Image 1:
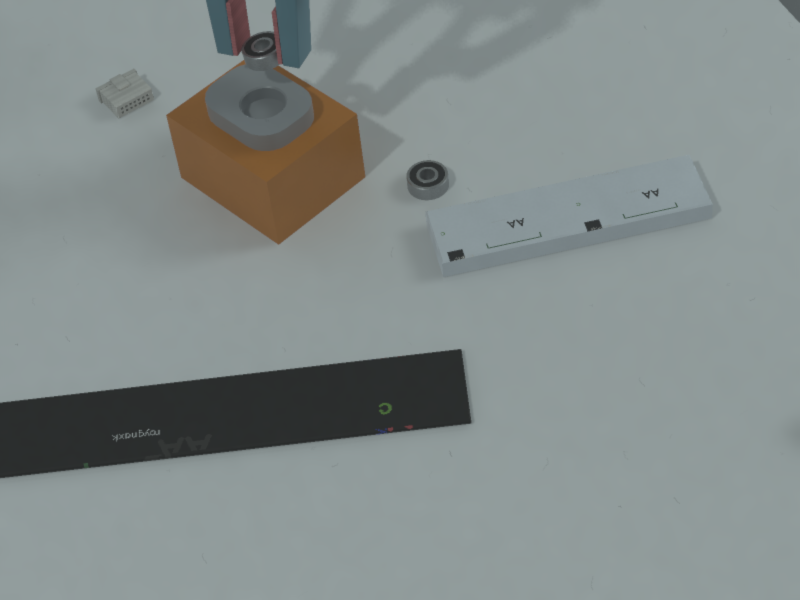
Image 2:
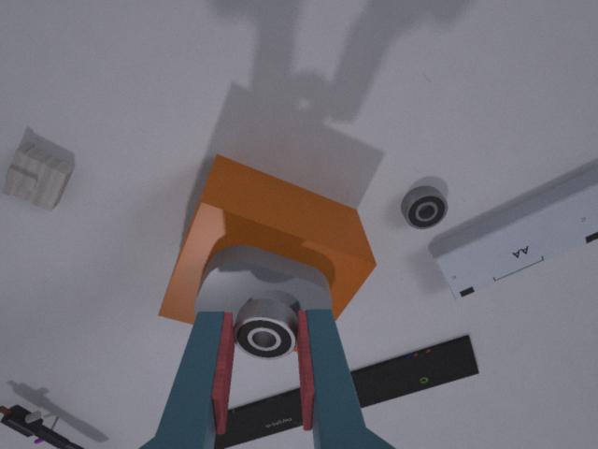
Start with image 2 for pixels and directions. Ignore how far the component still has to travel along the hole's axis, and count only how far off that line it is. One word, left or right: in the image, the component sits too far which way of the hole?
left
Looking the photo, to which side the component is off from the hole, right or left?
Left
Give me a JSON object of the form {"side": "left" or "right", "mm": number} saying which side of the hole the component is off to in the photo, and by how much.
{"side": "left", "mm": 1}
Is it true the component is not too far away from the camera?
Yes
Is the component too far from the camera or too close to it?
Too close to the camera, by 10 mm.
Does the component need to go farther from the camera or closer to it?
Farther from the camera, by 10 mm.
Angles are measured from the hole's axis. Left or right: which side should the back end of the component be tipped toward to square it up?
Right
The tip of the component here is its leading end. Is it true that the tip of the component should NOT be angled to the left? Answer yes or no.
no
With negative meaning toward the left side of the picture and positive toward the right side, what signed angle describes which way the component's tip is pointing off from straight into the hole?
+8°
